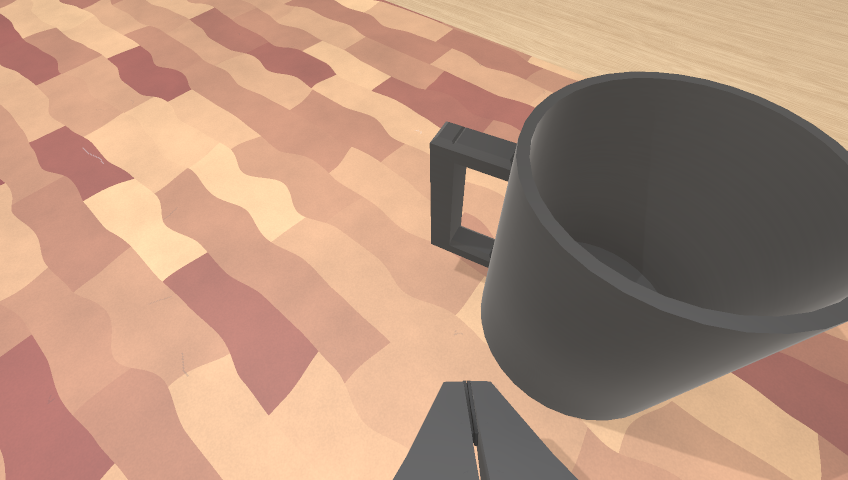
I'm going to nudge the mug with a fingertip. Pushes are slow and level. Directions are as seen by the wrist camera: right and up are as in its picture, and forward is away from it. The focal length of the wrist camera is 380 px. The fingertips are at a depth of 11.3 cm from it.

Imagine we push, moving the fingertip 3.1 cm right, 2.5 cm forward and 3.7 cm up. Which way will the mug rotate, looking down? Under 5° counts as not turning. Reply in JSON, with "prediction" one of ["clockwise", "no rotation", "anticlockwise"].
{"prediction": "clockwise"}
